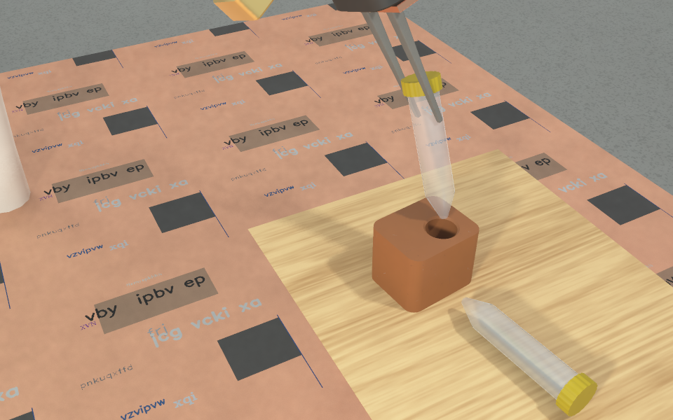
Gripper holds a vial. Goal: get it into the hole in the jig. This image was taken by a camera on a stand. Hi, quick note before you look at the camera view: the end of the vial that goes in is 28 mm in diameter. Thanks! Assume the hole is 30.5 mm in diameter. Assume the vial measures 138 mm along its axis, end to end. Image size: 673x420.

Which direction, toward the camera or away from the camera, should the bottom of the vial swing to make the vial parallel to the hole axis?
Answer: Away
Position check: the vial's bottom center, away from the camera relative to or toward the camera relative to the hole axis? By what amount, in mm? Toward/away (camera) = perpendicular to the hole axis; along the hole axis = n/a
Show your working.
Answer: Bottom at [444, 217], hole at [441, 227]
Gap along the axis ≈ 4.8 mm
Pushed straight in, it lands at [443, 221]
Its miss has a component of 6.1 px away from the camera
Scale that way ≈ 0.66 px/mm
Offset = 6.1 / 0.66 = 9.2 mm
Final answer: Away, 9.2 mm
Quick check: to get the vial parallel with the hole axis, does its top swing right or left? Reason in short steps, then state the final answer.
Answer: Bottom at [444, 217]
50 mm back along its center line: [435, 169]
If it were straight, that would be at [449, 174]
The difference has a component of 13.7 px left
At about 1.1 px/mm, that's 13.7 / 1.1 = 12.5 mm
Its top leans asin(12.5 / 50) = 14° that way, so its bottom points right
Final answer: Right
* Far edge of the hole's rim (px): [442, 217]
